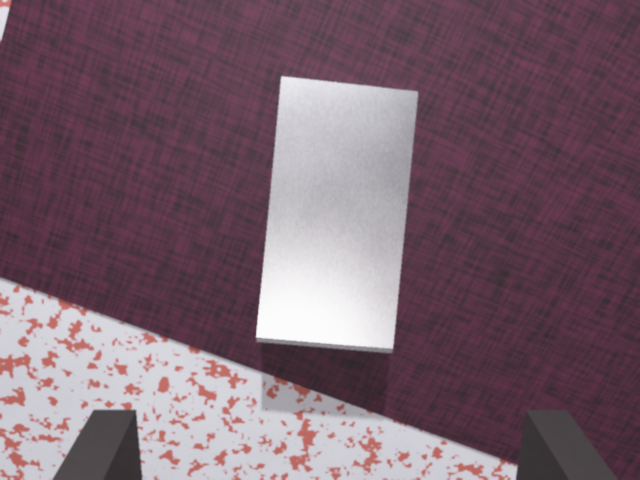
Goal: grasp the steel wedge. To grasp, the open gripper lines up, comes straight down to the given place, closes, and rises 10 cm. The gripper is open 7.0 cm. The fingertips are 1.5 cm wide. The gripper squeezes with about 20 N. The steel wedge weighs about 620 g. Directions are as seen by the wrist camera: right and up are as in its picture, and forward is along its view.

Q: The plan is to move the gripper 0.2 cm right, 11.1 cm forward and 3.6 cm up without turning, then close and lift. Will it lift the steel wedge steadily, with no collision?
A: Yes

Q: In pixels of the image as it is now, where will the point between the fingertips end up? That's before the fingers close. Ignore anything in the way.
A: (332, 244)

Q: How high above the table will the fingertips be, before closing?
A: 1.5 cm
